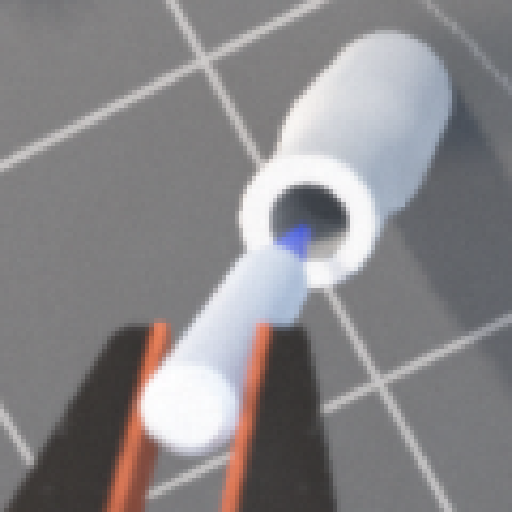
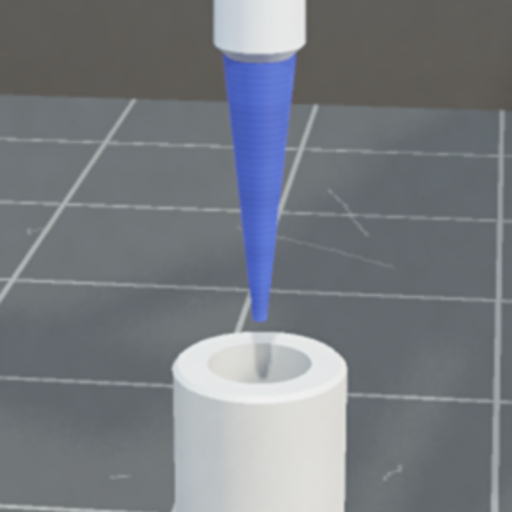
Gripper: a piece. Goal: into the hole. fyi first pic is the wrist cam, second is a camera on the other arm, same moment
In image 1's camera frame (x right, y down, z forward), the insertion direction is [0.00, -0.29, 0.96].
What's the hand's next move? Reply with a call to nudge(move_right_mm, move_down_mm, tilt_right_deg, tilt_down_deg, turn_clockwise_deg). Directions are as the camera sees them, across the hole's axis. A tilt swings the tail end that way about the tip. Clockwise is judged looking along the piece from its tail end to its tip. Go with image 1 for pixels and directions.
nudge(0.0, 0.0, 0, 0, 0)
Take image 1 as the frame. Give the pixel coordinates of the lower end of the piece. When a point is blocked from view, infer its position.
(304, 230)
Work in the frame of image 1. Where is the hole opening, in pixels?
(309, 222)
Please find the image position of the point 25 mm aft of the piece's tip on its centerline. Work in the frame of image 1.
(267, 288)
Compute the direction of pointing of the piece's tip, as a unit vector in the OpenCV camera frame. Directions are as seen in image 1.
[0.00, -0.29, 0.96]
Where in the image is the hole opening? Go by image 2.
(259, 363)
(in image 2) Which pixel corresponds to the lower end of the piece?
(259, 318)
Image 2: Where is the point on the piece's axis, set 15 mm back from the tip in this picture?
(259, 137)
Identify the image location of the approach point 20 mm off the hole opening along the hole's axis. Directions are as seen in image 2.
(259, 123)
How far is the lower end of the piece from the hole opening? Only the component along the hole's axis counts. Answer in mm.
4 mm
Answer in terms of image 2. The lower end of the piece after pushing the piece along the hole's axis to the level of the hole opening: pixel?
(259, 363)
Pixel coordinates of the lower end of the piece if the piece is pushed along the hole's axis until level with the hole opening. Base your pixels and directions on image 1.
(309, 222)
